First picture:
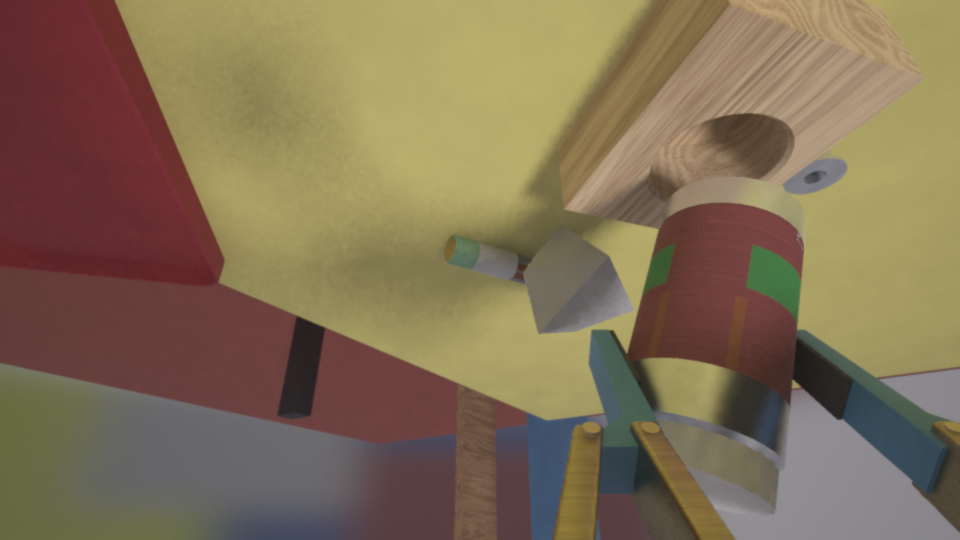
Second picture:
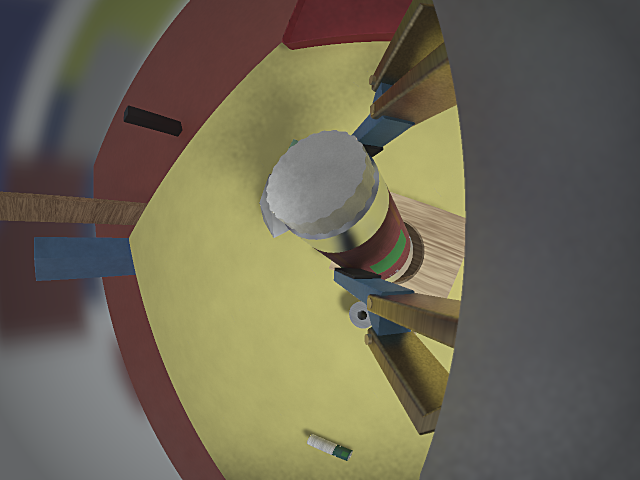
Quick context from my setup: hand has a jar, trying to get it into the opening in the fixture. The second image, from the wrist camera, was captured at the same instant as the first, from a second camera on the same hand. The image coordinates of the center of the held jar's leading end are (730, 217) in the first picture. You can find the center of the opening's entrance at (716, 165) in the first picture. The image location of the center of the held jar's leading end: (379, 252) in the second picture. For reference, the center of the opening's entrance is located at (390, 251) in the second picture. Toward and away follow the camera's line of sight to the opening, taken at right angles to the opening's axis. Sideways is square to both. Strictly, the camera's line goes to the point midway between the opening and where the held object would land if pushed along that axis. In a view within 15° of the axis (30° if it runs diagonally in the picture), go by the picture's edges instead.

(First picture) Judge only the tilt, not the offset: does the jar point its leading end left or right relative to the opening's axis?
Right
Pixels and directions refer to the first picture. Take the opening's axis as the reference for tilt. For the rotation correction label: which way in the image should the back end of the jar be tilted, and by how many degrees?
Right, 18°
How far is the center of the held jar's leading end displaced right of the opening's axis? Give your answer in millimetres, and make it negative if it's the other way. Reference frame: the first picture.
-0.6
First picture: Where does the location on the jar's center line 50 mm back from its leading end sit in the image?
(713, 318)
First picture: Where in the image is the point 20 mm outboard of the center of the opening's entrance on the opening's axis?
(727, 200)
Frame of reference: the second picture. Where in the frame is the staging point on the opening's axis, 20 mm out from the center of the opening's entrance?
(384, 251)
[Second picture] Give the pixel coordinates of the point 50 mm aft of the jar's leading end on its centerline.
(359, 227)
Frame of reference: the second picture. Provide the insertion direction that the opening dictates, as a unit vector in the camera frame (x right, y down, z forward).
[0.49, 0.01, 0.87]
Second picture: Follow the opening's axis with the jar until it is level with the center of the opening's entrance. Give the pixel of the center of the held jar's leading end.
(388, 251)
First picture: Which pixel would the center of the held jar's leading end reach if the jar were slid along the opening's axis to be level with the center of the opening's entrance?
(716, 168)
